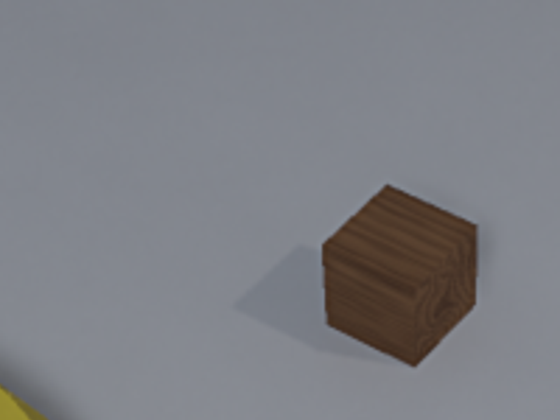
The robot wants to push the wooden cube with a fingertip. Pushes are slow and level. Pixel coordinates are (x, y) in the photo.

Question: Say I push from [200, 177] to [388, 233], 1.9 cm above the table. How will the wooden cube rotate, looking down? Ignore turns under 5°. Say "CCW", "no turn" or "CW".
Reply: CW
